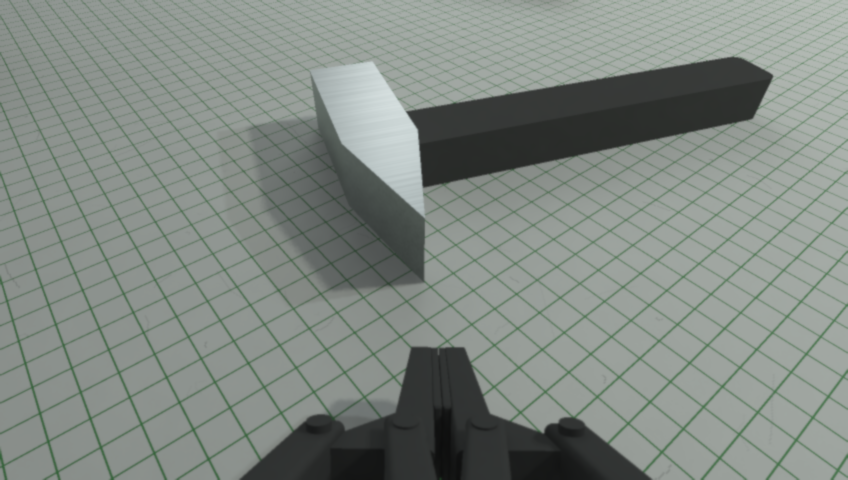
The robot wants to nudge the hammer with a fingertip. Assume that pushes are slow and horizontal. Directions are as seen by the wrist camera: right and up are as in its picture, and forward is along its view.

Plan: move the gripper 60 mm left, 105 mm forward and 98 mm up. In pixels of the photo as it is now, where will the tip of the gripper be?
(304, 112)

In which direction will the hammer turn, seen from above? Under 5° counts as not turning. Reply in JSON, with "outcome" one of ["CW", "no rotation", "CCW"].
{"outcome": "no rotation"}
